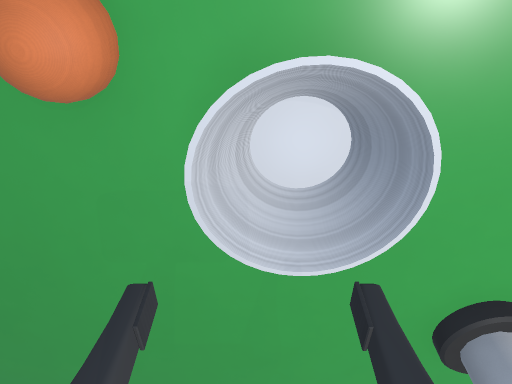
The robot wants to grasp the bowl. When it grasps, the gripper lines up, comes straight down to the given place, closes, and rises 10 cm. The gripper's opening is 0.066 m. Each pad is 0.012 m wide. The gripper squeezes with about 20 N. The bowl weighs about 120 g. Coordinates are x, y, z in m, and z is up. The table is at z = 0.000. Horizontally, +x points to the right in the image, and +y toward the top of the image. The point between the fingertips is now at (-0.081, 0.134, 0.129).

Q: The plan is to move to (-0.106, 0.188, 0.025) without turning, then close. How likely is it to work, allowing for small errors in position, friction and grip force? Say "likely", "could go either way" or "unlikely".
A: unlikely

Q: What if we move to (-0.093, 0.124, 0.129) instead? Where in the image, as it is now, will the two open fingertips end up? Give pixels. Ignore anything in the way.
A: (127, 311) and (314, 311)

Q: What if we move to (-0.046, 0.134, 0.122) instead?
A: (259, 277) and (446, 277)

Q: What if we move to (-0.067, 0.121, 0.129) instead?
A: (200, 315) and (385, 316)

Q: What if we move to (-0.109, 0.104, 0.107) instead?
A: (114, 298) and (265, 298)

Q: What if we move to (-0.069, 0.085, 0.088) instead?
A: (214, 294) and (343, 294)

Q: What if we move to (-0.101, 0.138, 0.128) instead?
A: (95, 282) and (294, 282)

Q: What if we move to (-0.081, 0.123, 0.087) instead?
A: (182, 236) and (327, 236)
